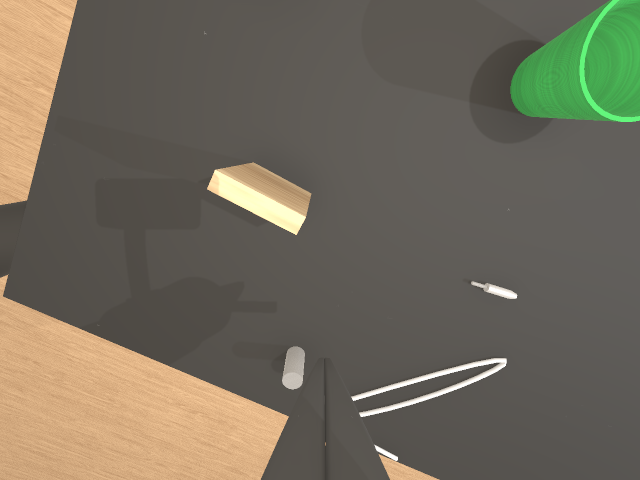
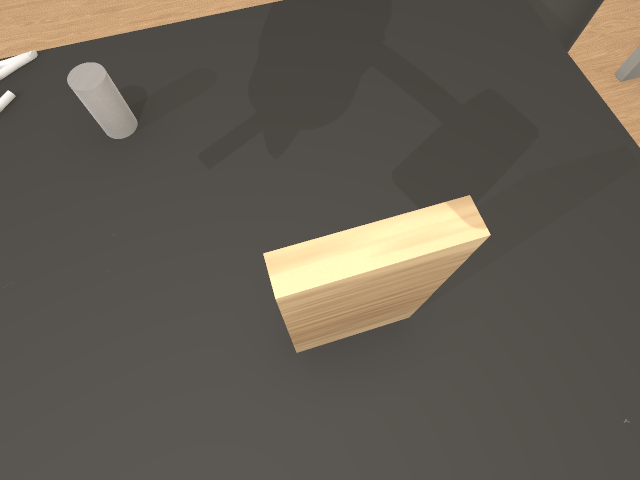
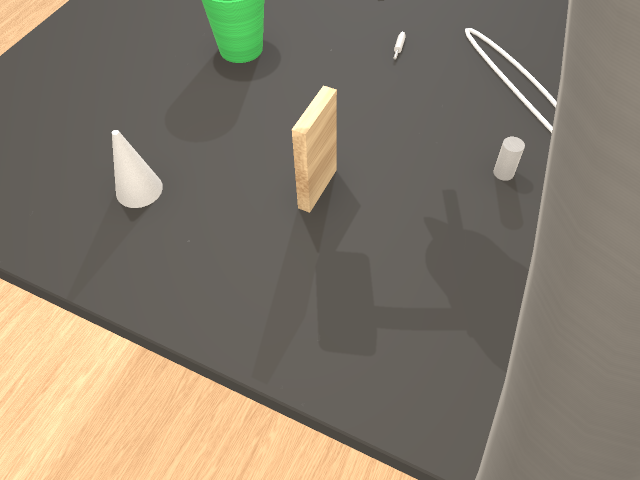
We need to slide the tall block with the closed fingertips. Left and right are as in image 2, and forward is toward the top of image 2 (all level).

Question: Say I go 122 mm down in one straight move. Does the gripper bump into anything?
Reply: No
